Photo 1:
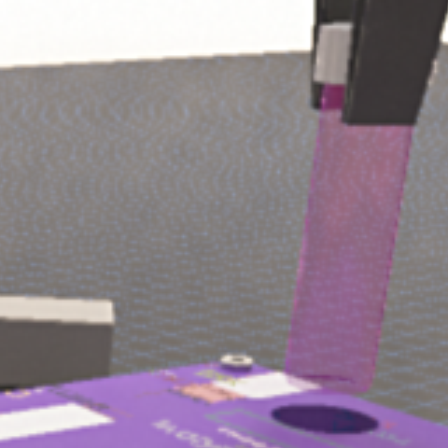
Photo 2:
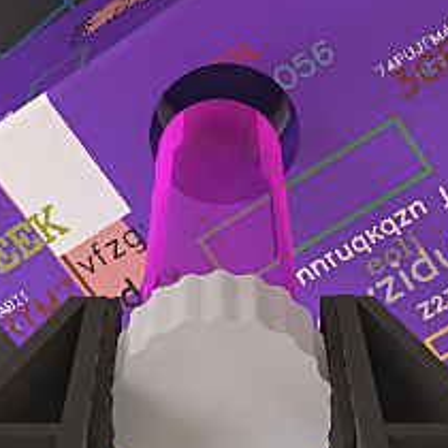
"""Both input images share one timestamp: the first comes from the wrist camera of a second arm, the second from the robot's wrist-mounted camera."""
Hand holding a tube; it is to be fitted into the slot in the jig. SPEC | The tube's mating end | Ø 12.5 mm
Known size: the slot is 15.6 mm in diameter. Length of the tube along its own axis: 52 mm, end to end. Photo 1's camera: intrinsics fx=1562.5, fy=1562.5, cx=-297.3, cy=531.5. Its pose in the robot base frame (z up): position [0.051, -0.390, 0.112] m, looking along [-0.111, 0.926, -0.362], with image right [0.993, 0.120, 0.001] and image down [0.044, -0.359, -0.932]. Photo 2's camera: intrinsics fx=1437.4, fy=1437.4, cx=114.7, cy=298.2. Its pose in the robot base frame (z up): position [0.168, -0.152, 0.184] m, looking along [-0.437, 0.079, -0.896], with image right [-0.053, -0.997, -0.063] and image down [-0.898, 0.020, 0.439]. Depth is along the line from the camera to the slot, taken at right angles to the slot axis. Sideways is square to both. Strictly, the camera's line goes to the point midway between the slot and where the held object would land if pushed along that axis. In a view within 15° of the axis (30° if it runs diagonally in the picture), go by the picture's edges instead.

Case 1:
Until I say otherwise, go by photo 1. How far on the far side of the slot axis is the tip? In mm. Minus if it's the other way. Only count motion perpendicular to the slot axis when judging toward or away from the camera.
0.5
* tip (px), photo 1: [326, 384]
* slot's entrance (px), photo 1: [324, 418]
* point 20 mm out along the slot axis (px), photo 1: [343, 289]
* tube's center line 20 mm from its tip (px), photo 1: [346, 253]
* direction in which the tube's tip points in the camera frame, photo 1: [0.00, 0.93, 0.36]
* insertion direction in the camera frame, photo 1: [0.00, 0.93, 0.36]
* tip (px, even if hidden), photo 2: [219, 155]
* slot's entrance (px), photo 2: [224, 135]
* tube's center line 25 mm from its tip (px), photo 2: [219, 257]
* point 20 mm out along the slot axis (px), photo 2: [225, 209]
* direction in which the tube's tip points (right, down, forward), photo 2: [0.06, -0.44, 0.90]
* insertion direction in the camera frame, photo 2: [0.06, -0.44, 0.90]
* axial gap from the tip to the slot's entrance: 5.2 mm
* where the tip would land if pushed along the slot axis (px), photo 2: [219, 137]
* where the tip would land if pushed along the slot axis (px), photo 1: [321, 417]
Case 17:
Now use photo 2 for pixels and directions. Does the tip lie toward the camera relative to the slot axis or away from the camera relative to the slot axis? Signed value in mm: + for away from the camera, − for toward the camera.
0.2
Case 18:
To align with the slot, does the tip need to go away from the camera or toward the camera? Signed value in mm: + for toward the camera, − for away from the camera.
0.2
